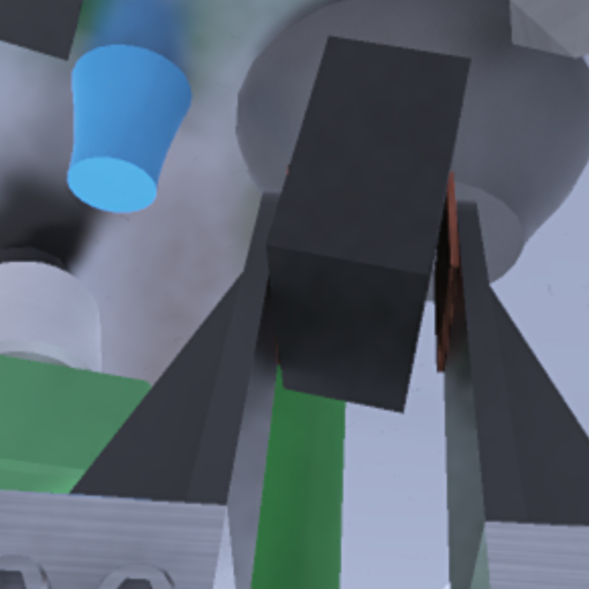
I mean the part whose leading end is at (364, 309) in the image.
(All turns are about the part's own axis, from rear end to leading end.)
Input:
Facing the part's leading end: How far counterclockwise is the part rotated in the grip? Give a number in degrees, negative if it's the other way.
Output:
9.1
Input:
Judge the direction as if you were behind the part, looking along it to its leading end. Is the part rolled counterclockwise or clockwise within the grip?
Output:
clockwise
